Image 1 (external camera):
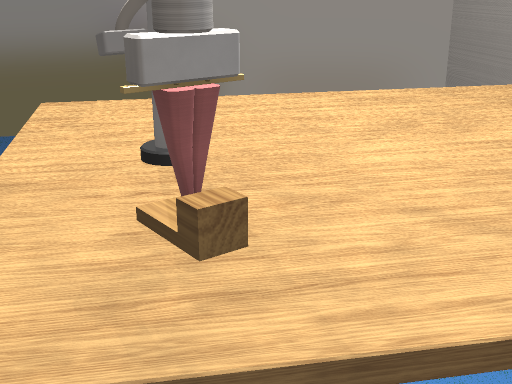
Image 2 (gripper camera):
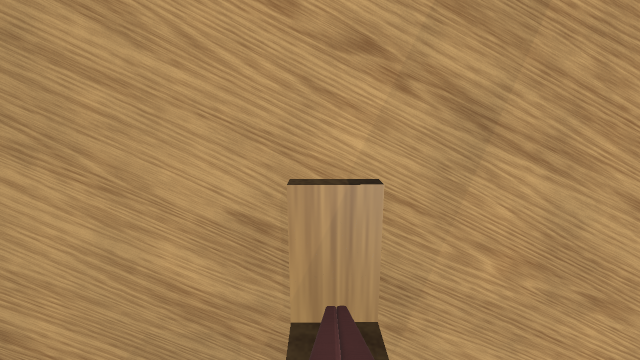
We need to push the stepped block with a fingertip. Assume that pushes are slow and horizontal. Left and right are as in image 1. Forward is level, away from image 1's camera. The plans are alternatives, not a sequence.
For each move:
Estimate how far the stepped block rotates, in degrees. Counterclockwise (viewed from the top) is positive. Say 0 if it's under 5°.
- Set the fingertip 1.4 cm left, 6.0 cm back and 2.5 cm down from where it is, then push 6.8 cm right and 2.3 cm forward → 44
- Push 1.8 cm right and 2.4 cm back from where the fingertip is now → 0
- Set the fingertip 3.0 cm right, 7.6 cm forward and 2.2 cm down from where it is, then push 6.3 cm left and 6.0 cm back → 38
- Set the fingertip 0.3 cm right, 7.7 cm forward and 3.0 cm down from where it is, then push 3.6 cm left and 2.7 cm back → 21
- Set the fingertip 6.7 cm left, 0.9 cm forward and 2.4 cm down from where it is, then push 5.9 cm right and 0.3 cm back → -24
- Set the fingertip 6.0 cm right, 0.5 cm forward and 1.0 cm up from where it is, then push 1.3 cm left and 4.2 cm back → -17
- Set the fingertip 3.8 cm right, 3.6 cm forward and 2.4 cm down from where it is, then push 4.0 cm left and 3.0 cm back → 22
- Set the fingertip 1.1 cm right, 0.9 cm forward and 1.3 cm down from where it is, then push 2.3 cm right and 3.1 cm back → -6
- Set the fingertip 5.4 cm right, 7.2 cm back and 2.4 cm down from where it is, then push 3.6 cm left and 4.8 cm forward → 0
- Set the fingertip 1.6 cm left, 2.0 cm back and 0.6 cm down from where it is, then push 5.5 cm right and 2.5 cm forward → 0
